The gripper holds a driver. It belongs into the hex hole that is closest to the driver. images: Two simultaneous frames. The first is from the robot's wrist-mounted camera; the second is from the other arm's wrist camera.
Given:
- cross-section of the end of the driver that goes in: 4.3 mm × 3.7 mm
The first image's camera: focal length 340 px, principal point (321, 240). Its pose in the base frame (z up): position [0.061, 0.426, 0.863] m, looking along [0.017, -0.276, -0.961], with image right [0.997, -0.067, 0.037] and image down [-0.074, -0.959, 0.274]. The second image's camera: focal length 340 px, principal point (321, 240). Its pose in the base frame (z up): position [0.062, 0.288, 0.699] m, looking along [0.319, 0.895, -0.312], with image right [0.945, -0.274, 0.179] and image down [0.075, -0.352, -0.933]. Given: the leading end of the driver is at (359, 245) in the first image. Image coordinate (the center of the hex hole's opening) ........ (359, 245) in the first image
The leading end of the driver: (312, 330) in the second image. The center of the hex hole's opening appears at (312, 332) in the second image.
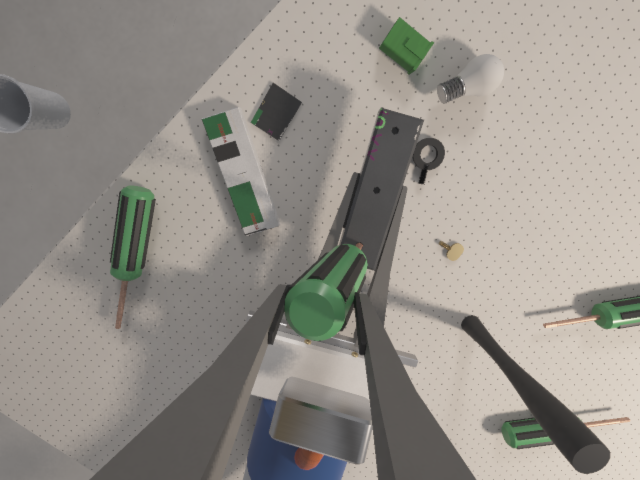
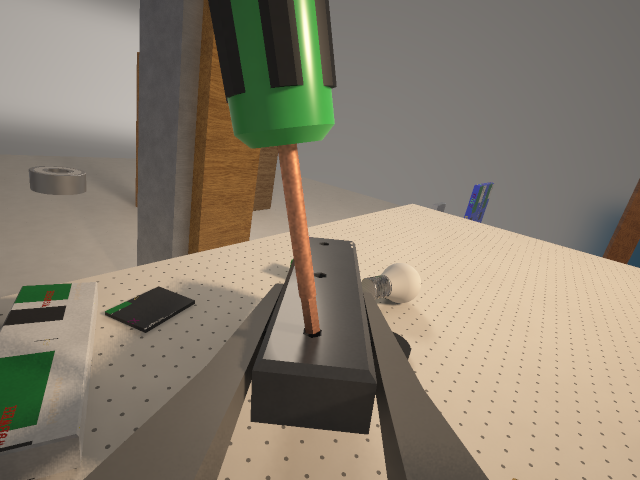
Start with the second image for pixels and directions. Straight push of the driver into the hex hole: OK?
No. Swing the driver's tail end 11.6 deg right, pivoting on its tip. Twist it 9.3 deg clockwise, as seen from its tail end. Then guide it straight in.
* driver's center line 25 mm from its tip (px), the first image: (353, 254)
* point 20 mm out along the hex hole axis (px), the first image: (361, 253)
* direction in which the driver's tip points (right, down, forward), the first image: [0.24, -0.18, 0.95]
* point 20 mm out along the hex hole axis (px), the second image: (319, 259)
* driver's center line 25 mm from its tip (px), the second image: (299, 237)
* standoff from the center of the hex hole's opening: 0.4 mm
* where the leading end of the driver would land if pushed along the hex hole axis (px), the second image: (312, 332)
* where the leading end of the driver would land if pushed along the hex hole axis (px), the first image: (359, 245)
